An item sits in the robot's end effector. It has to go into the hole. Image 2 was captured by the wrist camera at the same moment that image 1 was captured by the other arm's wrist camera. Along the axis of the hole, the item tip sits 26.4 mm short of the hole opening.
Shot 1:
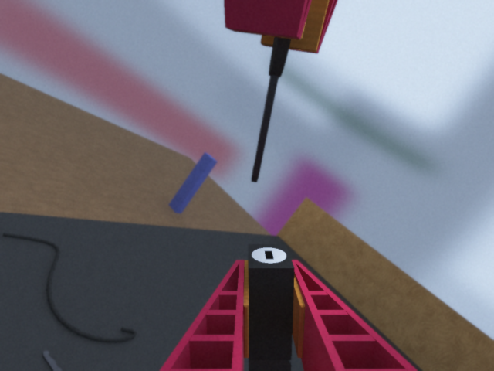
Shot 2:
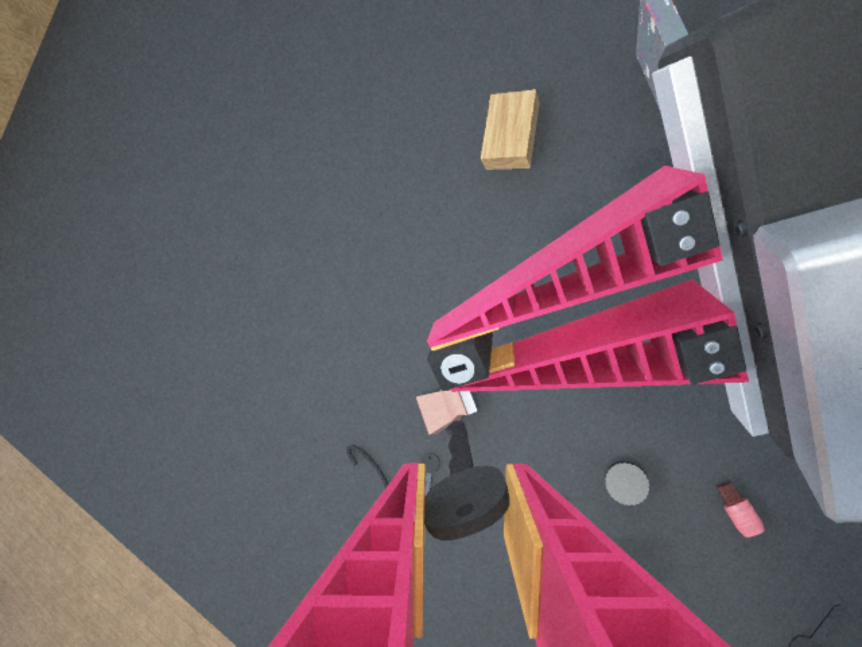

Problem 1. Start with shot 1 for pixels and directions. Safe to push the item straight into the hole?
Not yet. Tilt the item's tail end 10 deg left and 14 deg away from the camera, pivoting on its tip. Shift the item 5.4 mm right. Then guide it straight in.
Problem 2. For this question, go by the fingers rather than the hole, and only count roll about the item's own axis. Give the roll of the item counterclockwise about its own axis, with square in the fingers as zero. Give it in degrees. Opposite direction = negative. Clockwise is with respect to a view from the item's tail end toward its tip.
23
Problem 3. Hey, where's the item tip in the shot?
(254, 181)
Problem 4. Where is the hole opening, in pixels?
(268, 254)
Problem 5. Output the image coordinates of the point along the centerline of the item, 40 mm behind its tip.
(280, 46)
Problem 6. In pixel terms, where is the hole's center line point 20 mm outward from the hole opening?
(269, 199)
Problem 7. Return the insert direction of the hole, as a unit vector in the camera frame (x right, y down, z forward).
[0.00, 0.99, 0.17]
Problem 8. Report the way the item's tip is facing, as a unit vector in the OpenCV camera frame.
[-0.16, 0.90, 0.41]
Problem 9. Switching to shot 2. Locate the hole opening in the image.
(457, 368)
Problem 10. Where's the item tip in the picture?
(455, 424)
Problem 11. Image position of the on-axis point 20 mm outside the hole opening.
(450, 399)
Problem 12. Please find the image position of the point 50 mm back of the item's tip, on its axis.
(468, 521)
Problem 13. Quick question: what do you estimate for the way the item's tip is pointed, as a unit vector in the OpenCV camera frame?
[0.00, -0.17, 0.99]
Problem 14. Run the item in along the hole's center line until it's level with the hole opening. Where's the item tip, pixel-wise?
(463, 380)
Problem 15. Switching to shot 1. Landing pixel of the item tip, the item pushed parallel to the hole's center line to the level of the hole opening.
(253, 255)
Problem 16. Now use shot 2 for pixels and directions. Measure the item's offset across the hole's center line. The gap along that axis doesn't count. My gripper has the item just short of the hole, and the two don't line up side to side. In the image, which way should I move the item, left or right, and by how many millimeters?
Left, 3.0 mm
